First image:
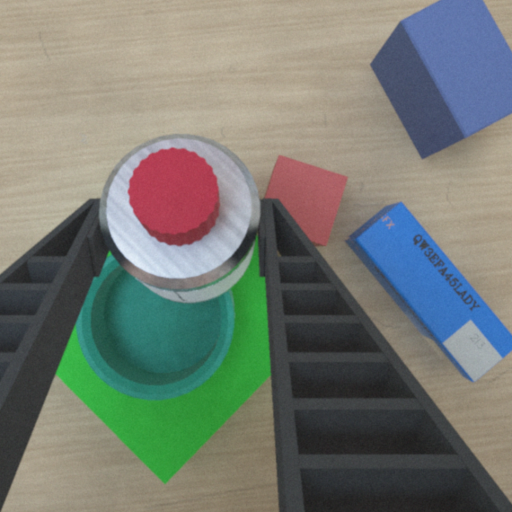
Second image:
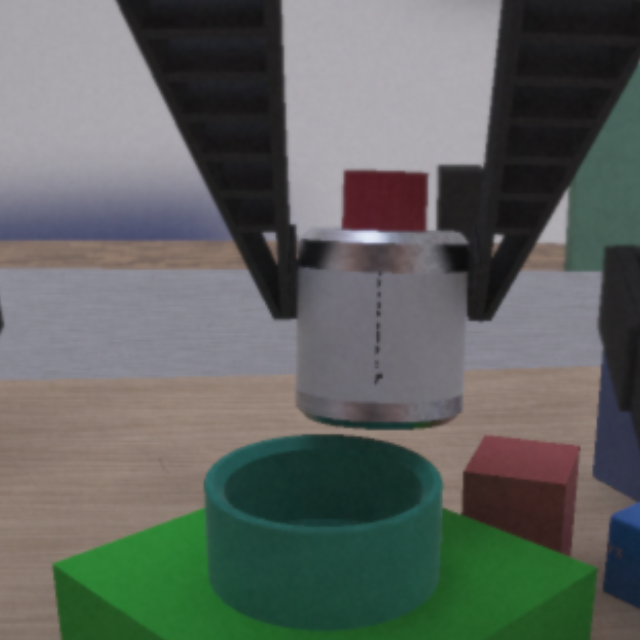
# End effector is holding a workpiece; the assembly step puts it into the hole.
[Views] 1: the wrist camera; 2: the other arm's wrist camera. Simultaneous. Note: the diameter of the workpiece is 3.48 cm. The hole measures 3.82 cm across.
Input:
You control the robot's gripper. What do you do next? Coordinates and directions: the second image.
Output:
Swing the workpiece's tail end 11° to the near side, pivoting on its leading end. Move the workpiece 11 mm left and 22 mm to the near side. Then push it straight in.
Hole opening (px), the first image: [154, 320]
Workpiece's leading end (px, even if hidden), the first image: [191, 241]
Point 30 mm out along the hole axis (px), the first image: [134, 337]
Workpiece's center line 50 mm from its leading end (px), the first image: [173, 190]
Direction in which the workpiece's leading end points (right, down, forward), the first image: [-0.02, 0.23, 0.97]
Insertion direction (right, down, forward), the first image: [0.00, 0.05, 1.00]
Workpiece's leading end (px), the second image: [378, 415]
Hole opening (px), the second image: [323, 477]
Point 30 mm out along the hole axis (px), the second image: [323, 327]
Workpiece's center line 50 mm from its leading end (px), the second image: [386, 174]
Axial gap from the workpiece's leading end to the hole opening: 4 mm
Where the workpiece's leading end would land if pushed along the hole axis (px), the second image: [378, 434]
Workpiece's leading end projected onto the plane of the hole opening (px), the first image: [193, 242]
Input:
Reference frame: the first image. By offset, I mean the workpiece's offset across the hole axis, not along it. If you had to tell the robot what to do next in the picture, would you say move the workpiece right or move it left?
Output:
I'd say move it left.
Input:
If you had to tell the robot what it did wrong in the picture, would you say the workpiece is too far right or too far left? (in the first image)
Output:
I'd say it's too far right.
